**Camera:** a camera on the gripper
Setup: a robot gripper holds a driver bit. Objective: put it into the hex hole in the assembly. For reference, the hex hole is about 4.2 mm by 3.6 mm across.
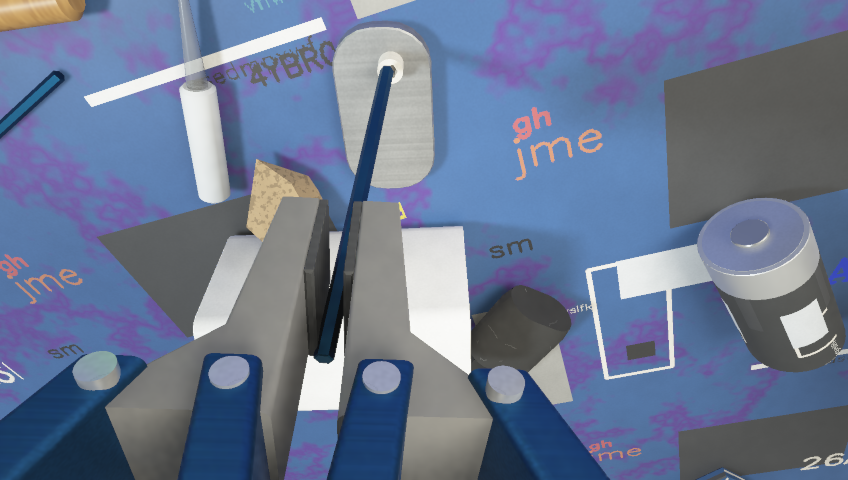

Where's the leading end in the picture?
(387, 70)
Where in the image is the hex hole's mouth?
(390, 71)
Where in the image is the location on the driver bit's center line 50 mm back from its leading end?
(356, 210)
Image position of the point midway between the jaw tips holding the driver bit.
(341, 242)
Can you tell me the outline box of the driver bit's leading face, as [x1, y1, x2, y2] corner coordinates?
[380, 65, 393, 75]
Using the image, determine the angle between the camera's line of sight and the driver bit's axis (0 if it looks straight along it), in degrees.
35.2 degrees
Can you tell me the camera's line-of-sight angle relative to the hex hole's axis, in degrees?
23.5 degrees
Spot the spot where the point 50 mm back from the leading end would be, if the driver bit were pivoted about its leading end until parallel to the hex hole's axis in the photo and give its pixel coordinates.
(373, 174)
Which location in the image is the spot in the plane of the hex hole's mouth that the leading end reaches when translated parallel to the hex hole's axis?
(387, 64)
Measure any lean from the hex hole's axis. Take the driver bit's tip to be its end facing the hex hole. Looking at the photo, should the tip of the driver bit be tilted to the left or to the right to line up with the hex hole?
To the left.
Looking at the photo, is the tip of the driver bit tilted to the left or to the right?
To the right.
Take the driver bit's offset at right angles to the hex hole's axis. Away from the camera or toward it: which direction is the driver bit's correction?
Away from the camera.
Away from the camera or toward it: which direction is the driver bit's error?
Toward the camera.
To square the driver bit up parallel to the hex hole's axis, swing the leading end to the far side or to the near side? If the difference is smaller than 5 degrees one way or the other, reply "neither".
Far side
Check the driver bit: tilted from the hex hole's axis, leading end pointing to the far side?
No
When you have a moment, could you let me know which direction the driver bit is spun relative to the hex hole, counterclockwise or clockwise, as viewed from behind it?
Clockwise
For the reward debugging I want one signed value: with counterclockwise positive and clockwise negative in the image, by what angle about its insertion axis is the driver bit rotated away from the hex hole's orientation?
-7.4°
